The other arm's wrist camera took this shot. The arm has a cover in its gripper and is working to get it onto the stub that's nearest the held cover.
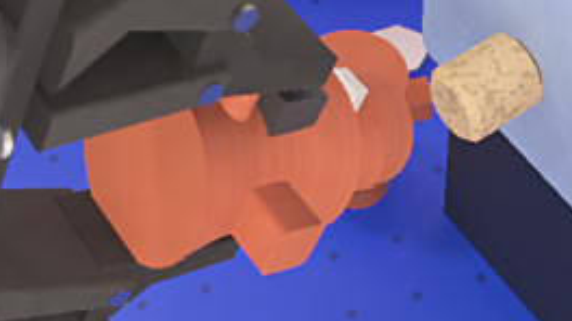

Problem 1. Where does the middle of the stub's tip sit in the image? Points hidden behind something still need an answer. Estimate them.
(449, 109)
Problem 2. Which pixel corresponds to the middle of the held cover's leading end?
(370, 126)
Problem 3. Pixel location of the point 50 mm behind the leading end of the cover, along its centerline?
(193, 156)
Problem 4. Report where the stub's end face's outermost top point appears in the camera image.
(432, 80)
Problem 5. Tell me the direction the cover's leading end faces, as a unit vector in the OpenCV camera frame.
[0.62, -0.08, 0.78]
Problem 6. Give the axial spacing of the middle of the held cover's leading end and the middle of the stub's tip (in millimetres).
18.7 mm
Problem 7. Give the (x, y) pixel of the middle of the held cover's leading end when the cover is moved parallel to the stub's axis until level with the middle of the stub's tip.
(437, 86)
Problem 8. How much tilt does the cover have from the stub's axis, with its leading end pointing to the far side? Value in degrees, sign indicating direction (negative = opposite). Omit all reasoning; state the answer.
+31
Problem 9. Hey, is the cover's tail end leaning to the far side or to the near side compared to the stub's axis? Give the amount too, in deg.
near side, 31 degrees
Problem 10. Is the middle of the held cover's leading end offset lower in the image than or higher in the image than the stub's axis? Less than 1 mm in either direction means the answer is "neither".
higher
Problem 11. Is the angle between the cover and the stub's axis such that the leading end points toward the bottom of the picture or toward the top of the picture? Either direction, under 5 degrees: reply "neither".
down
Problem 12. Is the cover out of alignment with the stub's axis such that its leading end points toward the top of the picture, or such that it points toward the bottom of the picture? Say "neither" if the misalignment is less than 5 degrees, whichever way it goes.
down
